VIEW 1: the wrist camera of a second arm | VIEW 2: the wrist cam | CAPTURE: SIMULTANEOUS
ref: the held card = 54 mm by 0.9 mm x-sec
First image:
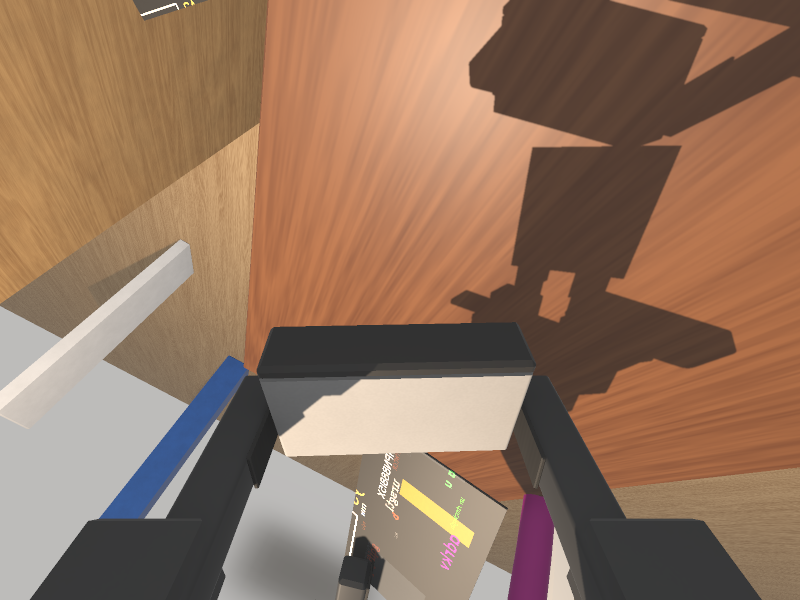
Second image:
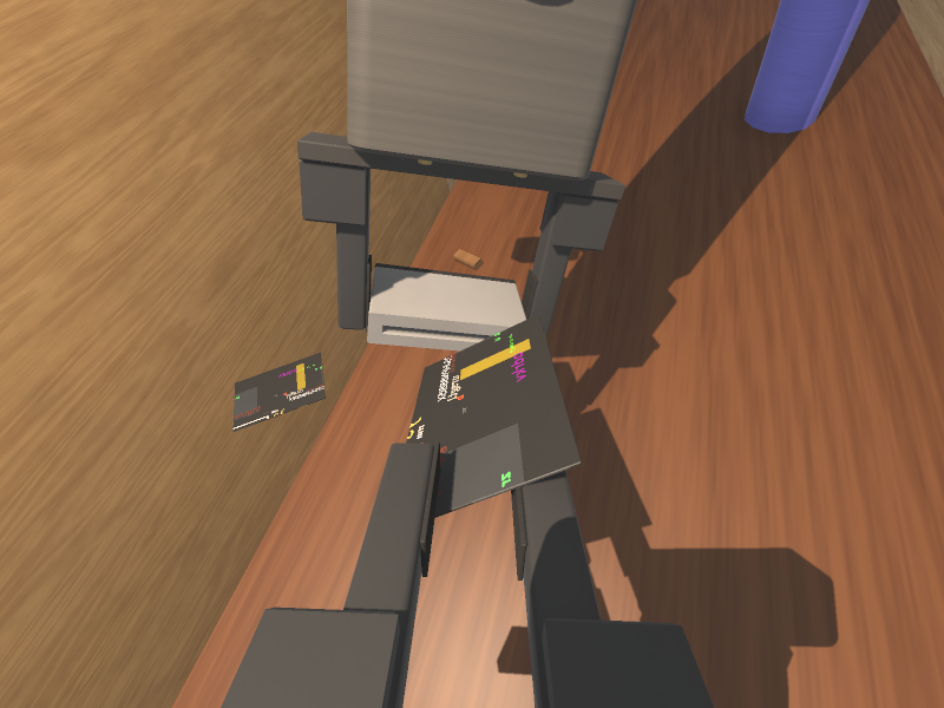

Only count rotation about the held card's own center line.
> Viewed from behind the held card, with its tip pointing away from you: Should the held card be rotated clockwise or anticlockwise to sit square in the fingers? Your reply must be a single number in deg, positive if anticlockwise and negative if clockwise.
-29

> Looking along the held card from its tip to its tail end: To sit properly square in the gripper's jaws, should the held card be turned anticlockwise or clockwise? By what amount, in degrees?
anticlockwise, 29°

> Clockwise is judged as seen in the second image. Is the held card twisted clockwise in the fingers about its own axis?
no

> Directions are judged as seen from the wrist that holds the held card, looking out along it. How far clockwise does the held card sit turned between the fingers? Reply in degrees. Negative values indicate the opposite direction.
-29

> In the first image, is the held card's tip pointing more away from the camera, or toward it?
toward
